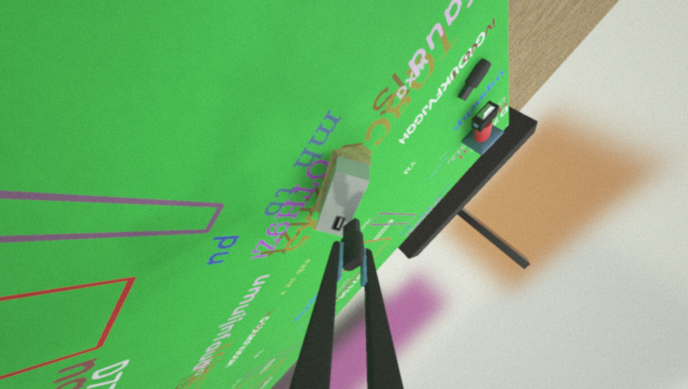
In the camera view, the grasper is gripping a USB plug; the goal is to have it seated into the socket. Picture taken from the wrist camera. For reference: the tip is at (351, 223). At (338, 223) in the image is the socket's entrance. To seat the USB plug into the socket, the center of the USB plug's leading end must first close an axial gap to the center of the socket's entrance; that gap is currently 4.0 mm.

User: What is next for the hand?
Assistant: Tilt the USB plug's tail end 4° left, pivoting on its tip. Roll it 26° counterclockwise, as seen from its tail end. Move the USB plug 8.6 mm left and 5.3 mm to the far side. Then slide it straight in.
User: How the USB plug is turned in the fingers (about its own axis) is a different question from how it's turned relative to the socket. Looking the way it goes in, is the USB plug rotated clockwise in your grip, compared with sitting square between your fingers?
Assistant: Yes
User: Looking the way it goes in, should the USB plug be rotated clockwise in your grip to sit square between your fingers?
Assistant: No
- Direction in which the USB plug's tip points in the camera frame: [0.00, -0.64, 0.77]
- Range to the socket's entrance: 17.5 cm
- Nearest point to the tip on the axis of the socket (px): (337, 227)
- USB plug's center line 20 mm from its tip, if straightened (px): (349, 247)
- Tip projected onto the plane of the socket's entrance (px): (351, 219)
